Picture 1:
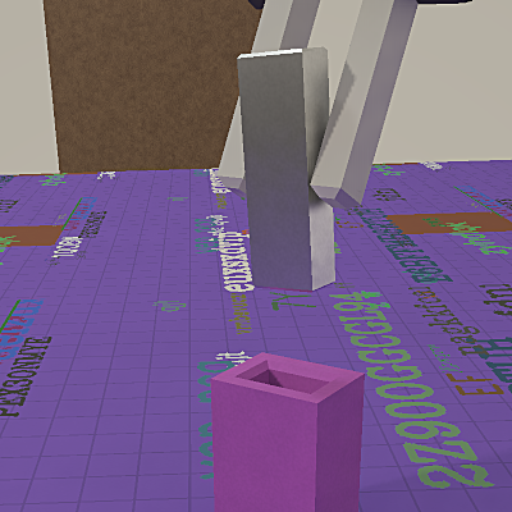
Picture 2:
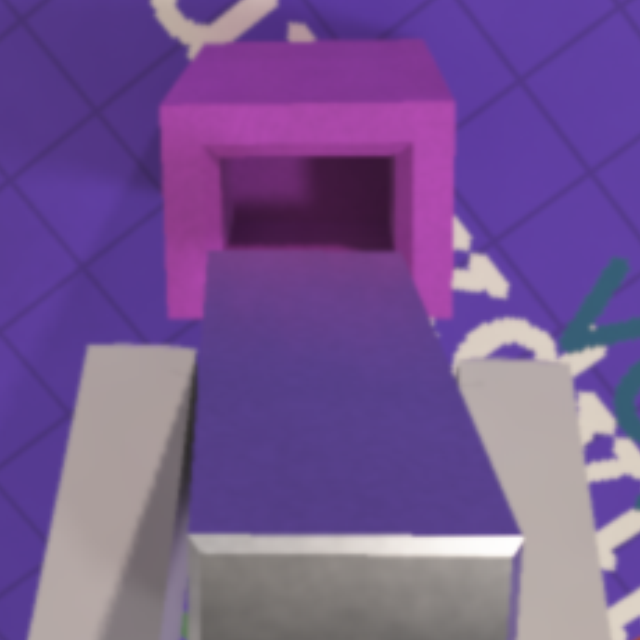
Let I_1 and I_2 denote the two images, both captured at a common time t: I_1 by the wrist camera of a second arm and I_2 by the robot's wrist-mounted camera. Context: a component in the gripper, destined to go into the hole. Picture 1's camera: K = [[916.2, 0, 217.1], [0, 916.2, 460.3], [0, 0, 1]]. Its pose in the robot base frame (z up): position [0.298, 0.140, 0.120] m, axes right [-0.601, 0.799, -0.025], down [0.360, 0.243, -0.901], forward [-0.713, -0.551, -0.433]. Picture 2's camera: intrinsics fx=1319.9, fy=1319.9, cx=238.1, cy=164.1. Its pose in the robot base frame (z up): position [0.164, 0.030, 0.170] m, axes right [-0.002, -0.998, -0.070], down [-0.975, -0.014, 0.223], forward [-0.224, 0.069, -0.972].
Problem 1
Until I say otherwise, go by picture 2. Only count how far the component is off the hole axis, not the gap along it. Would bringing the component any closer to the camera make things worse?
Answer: No

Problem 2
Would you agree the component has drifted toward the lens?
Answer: No

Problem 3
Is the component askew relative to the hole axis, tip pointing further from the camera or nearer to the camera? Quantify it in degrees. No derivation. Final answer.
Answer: 0°

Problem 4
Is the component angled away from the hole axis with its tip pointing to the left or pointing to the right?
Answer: left

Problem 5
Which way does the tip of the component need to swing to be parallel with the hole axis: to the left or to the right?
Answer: right

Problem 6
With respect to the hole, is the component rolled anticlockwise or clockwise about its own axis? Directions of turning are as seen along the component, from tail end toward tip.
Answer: clockwise

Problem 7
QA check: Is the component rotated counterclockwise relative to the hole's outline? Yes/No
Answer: No
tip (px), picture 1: (293, 286)
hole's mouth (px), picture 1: (287, 376)
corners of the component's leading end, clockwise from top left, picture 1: (256, 287), (277, 279), (331, 284), (311, 292)
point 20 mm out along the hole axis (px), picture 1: (288, 290)
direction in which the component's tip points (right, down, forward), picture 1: [0.08, 0.92, 0.39]
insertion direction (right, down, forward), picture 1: [0.02, 0.90, 0.43]
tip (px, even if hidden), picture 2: (302, 302)
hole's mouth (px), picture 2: (307, 213)
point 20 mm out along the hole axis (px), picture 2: (303, 275)
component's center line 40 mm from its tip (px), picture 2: (340, 546)
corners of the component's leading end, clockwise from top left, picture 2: (215, 255), (392, 256), (388, 349), (214, 348)
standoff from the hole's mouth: 20.6 mm
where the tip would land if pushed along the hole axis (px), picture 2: (307, 234)
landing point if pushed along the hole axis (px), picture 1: (292, 373)
